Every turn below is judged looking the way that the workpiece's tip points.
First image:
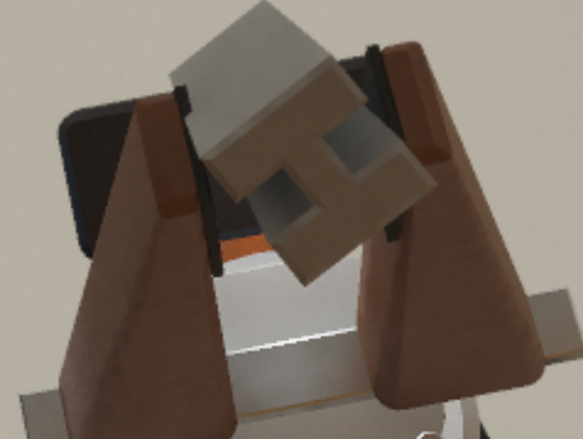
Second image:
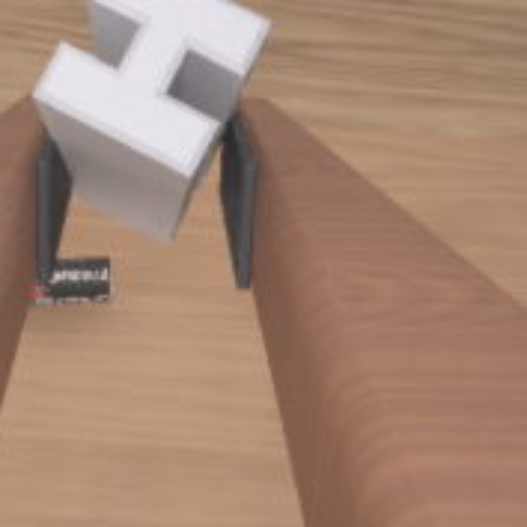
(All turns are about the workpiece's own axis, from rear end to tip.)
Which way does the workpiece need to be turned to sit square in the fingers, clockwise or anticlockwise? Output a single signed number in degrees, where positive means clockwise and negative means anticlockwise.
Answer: -26
